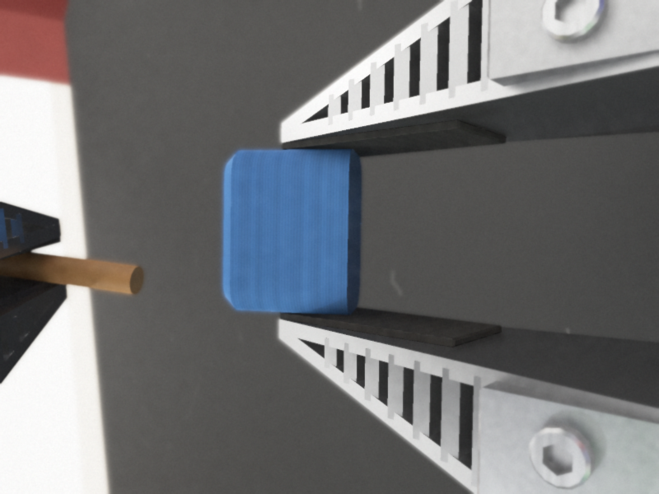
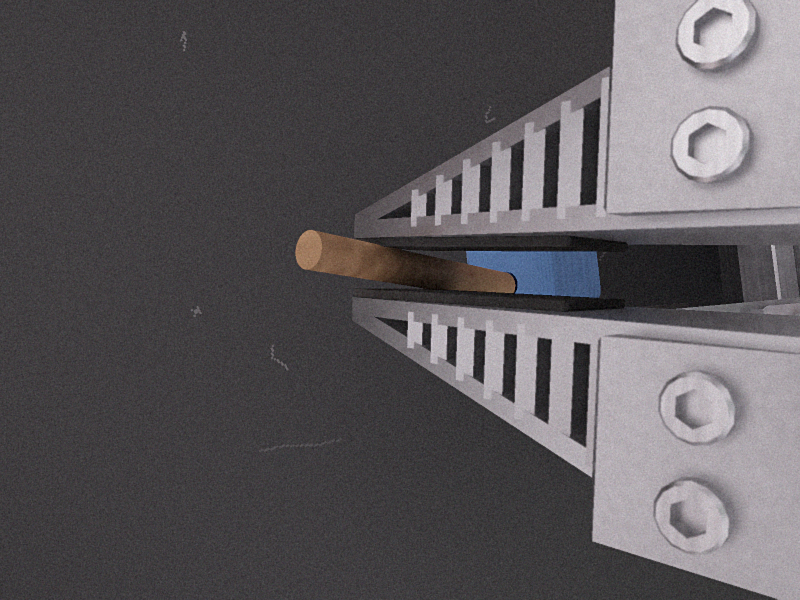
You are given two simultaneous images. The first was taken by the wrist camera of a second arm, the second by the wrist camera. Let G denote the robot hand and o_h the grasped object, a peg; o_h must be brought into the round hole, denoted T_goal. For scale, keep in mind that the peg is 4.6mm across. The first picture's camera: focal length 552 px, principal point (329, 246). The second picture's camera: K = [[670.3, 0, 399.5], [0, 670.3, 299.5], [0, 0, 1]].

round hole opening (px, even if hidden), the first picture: (237, 270)
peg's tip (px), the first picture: (137, 280)
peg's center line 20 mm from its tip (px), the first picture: (25, 264)
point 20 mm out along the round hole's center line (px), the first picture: (129, 267)
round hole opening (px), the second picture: (506, 284)
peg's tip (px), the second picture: (502, 286)
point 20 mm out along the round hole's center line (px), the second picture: (439, 284)
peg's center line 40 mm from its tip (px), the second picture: (316, 251)
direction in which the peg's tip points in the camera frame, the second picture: [0.66, 0.09, 0.74]
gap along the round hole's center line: 0.0140 m
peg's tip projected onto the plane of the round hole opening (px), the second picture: (546, 286)
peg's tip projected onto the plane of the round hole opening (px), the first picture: (220, 283)

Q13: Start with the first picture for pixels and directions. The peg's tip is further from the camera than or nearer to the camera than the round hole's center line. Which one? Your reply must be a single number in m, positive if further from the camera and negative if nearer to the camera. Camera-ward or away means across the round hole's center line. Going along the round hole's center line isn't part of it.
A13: -0.0081

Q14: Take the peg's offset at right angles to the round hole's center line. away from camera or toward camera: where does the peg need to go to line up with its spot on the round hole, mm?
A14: away from camera, 8.1 mm

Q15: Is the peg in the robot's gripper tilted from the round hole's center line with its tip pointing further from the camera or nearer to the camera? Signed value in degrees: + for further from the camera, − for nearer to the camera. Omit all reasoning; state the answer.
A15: 1

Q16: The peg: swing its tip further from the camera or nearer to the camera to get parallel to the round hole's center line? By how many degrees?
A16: nearer, 1°

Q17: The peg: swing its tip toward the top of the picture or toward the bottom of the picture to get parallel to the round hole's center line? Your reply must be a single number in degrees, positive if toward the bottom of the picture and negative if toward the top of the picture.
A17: -6

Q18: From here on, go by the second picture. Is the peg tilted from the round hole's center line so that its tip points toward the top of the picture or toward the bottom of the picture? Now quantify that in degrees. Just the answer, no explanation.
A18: down, 6°

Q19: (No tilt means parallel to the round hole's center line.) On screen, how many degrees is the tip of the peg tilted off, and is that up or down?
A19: 6°, down
